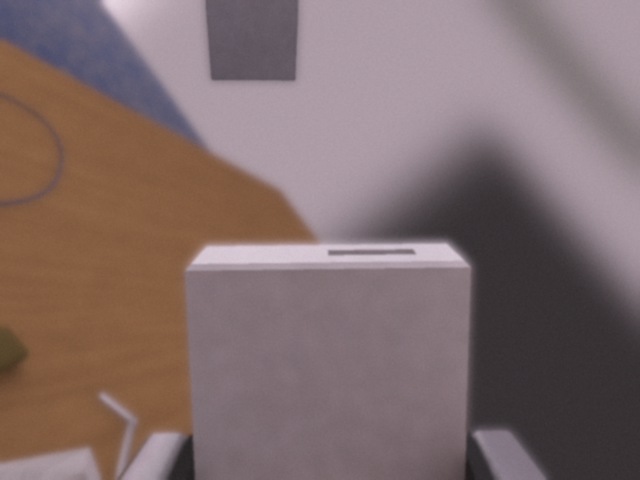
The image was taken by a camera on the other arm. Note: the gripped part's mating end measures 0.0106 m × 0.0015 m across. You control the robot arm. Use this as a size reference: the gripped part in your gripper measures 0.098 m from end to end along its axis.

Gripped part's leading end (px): (253, 80)
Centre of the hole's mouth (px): (371, 252)
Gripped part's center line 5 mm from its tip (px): (252, 36)
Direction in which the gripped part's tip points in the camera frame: [-0.01, 0.98, 0.19]
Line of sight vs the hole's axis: 78°
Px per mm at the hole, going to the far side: 1.5
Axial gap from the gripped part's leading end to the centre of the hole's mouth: 23.9 mm
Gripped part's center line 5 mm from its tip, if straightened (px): (252, 36)
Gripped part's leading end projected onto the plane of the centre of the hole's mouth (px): (259, 280)
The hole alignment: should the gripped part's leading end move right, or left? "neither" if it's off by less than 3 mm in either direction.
Right
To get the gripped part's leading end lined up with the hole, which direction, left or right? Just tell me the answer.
Right
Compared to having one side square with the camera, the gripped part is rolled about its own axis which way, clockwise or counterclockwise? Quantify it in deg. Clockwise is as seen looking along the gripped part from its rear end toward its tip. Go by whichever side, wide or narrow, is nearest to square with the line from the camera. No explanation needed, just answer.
Clockwise, 7°
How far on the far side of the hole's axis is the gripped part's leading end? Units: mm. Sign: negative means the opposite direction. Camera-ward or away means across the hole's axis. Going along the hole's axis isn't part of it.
-16.1
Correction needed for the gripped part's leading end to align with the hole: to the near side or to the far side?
Far side
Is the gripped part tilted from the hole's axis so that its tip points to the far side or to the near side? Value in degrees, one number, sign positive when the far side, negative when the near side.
0
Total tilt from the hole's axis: 1°
